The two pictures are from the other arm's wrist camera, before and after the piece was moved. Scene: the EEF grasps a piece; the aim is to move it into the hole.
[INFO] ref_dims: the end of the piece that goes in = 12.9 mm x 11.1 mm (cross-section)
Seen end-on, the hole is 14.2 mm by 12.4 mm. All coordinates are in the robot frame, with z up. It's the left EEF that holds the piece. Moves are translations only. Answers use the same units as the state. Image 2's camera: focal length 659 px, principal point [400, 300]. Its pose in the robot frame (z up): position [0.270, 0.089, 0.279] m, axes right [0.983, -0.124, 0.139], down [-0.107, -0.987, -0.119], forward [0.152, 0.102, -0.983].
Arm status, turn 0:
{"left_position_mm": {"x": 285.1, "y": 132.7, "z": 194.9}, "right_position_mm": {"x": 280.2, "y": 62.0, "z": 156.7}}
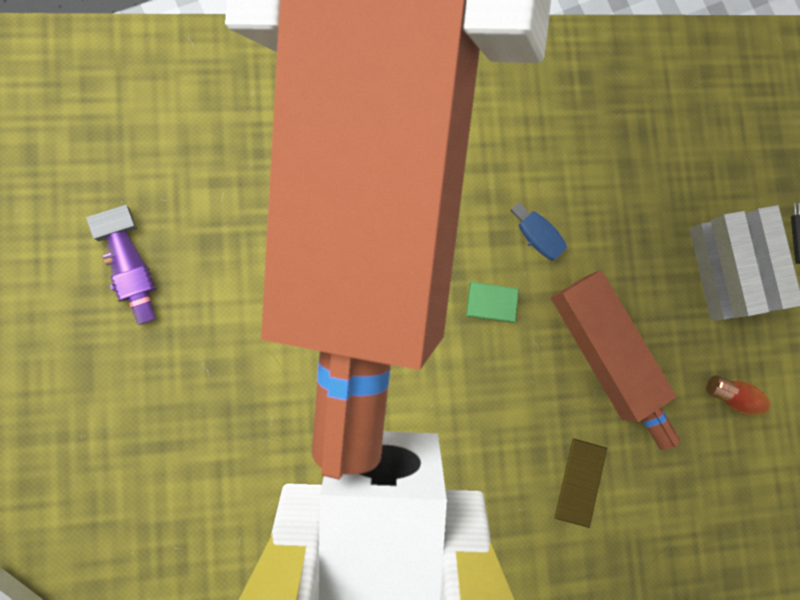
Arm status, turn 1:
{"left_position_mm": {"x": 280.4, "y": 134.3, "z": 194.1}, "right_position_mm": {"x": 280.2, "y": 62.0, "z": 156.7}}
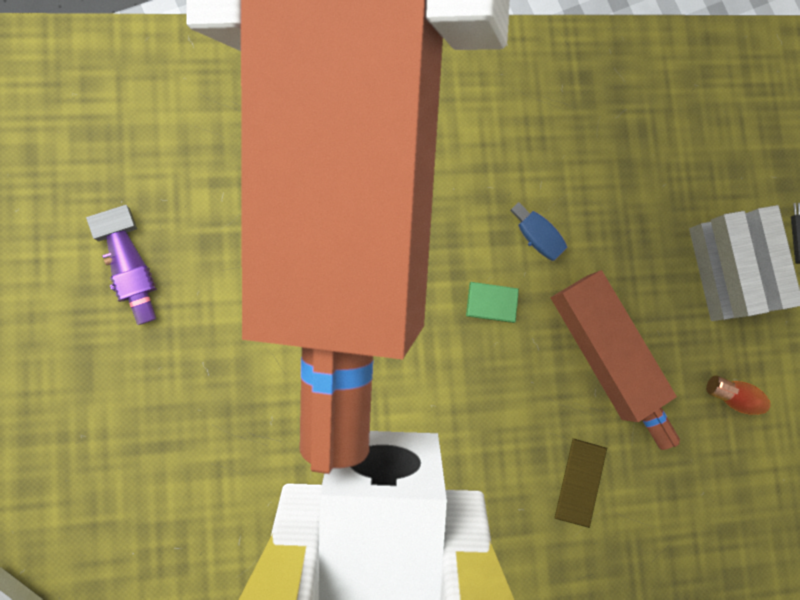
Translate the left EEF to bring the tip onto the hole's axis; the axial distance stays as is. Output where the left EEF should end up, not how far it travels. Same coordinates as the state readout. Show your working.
Now at {"x": 280.4, "y": 134.3, "z": 194.1}
Move by {"x": 8.8, "y": 0.3, "z": -3.4}
x: 280.4 + 8.8 = 289.2
y: 134.3 + 0.3 = 134.6
z: 194.1 - 3.4 = 190.7
Final answer: {"x": 289.2, "y": 134.6, "z": 190.7}
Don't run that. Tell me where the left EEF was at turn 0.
{"x": 285.1, "y": 132.7, "z": 194.9}
